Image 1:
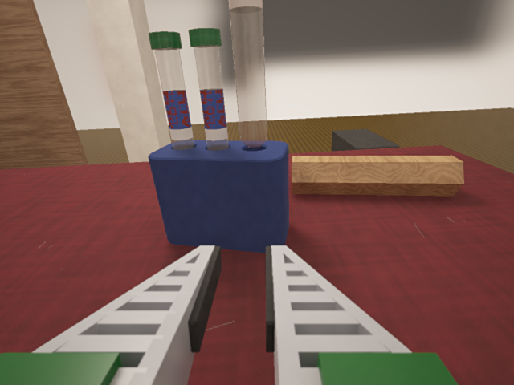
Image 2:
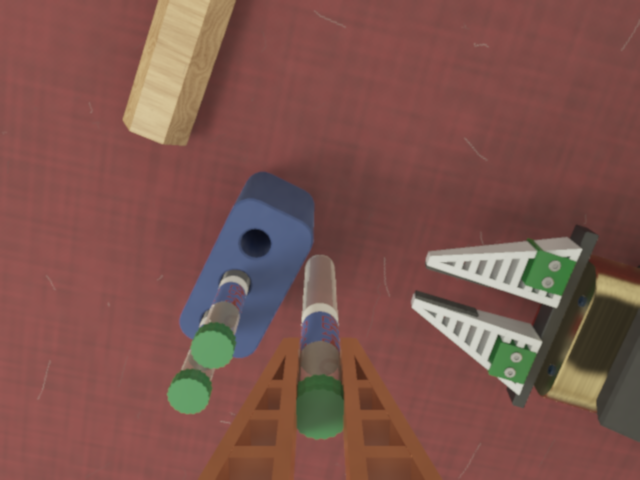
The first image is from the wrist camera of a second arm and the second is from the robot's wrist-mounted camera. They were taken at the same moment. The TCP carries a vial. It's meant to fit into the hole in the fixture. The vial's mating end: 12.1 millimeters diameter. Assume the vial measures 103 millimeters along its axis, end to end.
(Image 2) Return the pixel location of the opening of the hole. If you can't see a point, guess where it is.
x=255, y=244

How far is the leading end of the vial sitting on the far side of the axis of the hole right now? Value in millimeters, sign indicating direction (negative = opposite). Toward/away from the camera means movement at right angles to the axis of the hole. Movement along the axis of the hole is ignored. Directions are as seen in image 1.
-29

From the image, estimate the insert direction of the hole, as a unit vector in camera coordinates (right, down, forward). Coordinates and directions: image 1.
[0.04, 0.91, 0.42]

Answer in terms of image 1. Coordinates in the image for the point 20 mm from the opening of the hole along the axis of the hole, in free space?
x=252, y=110

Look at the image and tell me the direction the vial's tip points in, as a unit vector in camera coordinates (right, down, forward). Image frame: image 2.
[0.00, -0.33, 0.95]

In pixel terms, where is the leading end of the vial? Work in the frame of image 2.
x=320, y=264

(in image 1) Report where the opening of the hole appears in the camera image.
x=254, y=147

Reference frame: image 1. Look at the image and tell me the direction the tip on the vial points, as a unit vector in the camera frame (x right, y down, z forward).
[0.04, 0.91, 0.42]

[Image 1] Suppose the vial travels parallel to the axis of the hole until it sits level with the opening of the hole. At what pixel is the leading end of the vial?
x=255, y=163

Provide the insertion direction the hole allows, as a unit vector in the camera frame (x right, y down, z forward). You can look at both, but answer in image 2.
[0.00, -0.33, 0.95]

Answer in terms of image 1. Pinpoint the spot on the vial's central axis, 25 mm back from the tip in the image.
x=250, y=87

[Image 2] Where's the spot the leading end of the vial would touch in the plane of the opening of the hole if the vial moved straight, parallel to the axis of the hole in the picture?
x=320, y=257

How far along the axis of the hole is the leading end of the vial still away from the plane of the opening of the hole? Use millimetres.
8 mm

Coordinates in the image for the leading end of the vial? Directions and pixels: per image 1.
x=254, y=147

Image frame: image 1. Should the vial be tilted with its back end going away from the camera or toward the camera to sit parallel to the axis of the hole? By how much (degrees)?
0°

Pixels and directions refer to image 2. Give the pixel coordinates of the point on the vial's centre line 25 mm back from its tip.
x=320, y=288

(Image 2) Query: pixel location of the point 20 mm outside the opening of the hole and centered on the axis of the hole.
x=250, y=260
